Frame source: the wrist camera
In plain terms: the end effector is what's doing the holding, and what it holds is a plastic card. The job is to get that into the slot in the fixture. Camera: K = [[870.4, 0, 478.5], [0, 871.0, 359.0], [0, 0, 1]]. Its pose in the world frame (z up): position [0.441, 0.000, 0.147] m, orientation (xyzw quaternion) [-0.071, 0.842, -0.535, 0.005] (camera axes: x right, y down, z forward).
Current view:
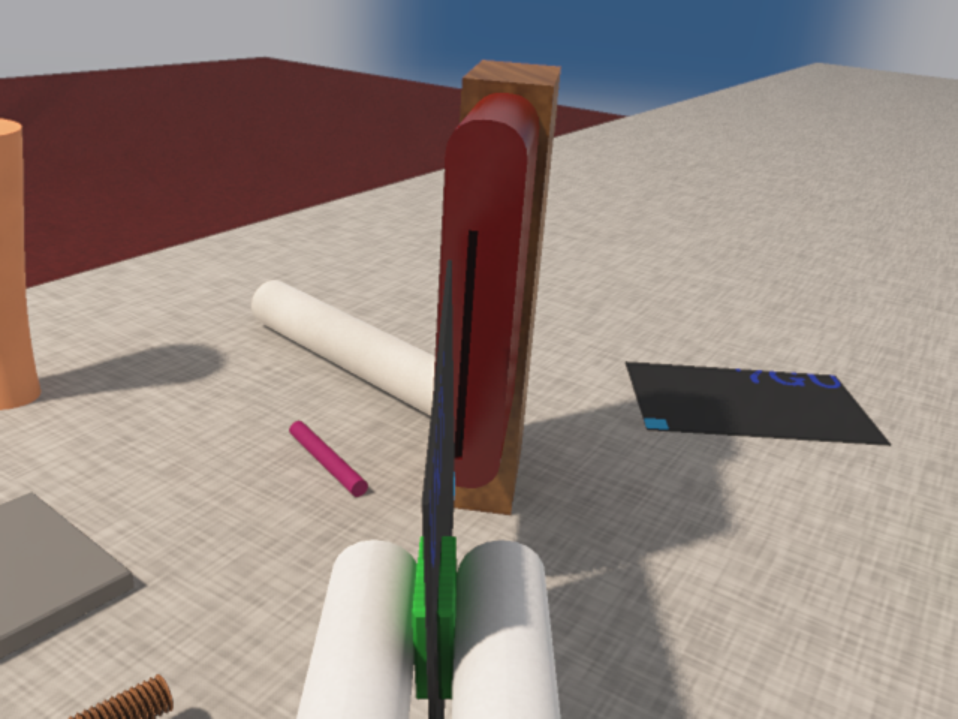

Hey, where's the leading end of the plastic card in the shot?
(451, 381)
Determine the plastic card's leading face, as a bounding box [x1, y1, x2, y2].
[447, 266, 454, 484]
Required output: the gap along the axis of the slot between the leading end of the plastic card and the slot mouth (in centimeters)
0.83 cm
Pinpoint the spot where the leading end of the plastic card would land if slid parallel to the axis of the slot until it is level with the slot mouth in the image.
(457, 365)
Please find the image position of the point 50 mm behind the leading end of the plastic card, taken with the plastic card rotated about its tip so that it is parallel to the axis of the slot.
(403, 518)
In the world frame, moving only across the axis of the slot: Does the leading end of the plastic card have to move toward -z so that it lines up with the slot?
no
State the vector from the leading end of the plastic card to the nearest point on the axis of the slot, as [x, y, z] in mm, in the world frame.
[-1.6, 0.0, 3.4]
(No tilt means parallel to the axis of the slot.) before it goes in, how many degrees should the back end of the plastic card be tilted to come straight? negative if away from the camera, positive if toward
-3°
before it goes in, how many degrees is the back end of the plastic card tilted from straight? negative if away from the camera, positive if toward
+3°
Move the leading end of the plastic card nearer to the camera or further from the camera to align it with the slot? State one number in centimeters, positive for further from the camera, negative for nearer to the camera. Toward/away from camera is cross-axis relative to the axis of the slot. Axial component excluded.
-0.37
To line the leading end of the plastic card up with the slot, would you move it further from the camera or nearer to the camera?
nearer
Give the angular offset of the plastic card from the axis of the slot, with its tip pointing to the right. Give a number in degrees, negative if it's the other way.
-7
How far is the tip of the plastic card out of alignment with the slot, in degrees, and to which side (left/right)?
7 degrees, left
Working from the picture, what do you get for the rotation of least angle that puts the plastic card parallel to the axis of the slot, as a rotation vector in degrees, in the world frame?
[-1, 0, -7]
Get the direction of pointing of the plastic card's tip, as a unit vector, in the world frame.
[0.12, -0.99, -0.02]
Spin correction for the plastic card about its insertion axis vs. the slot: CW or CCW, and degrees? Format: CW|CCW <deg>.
CW 4
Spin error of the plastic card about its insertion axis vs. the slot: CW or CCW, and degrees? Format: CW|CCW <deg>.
CCW 4
